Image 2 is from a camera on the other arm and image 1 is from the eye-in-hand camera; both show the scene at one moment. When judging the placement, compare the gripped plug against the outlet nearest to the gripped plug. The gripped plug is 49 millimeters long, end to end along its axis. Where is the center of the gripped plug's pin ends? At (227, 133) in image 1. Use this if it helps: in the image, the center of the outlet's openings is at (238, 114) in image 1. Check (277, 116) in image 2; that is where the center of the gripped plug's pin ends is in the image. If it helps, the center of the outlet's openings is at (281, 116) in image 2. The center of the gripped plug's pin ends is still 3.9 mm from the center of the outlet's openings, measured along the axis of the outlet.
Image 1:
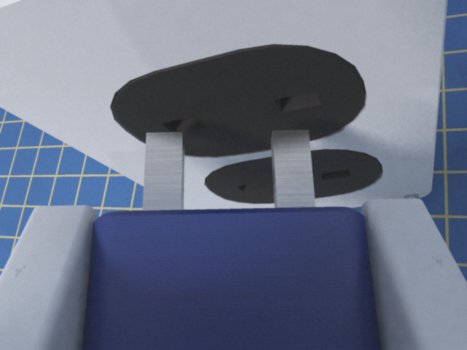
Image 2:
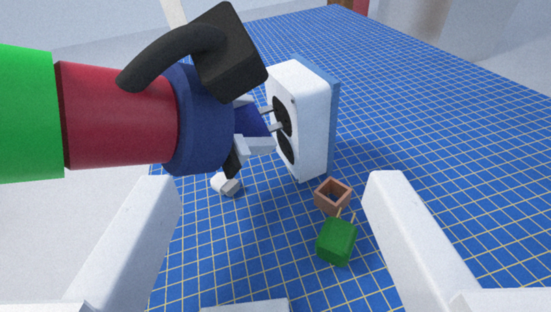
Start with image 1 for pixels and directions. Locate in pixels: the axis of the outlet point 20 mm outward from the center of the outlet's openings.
(241, 220)
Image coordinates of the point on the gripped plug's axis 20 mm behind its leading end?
(229, 244)
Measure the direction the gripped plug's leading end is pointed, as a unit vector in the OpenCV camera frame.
[-0.02, -0.94, 0.35]
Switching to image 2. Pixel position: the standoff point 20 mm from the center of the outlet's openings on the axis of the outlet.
(262, 123)
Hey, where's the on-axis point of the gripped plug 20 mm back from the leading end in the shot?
(258, 122)
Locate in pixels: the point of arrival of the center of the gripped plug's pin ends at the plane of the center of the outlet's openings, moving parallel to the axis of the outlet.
(280, 114)
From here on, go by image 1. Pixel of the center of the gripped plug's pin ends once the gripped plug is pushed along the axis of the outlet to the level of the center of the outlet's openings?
(227, 114)
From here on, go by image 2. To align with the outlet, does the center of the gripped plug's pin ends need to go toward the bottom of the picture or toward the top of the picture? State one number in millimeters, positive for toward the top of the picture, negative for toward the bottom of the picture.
-1.8
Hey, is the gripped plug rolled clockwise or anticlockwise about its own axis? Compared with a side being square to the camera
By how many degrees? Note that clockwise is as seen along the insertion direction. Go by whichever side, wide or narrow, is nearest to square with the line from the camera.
Anticlockwise, 32°
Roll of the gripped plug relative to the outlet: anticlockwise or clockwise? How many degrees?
Clockwise, 21°
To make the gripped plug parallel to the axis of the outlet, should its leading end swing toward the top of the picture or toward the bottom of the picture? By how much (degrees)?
0°
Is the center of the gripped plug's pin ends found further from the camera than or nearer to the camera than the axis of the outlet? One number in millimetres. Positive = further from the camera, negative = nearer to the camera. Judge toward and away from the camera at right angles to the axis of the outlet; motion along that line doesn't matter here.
1.0
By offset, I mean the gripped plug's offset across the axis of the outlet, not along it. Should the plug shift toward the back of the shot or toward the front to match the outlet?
Toward the front
